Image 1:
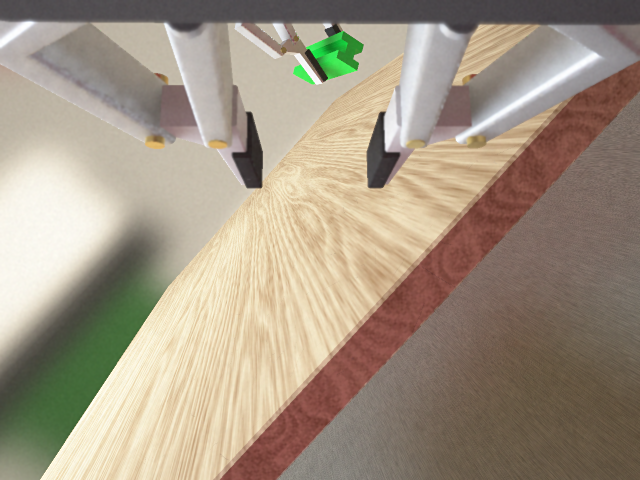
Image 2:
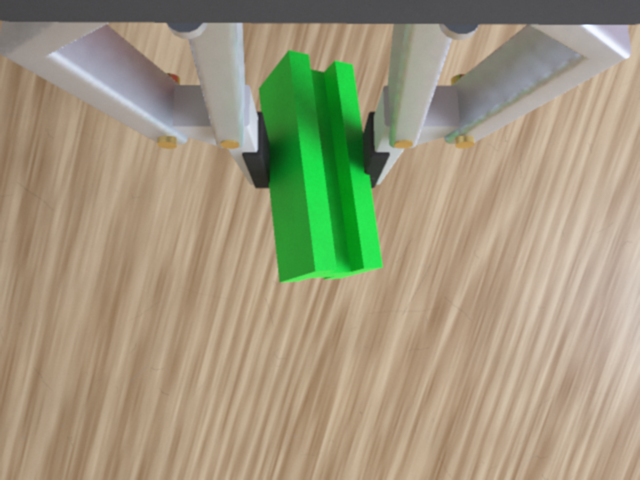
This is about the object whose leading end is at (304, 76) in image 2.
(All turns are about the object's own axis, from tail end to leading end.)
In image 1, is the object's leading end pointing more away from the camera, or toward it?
toward
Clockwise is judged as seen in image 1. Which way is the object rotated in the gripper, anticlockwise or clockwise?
anticlockwise
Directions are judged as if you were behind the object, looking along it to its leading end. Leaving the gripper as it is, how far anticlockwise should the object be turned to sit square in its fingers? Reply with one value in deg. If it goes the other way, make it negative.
29
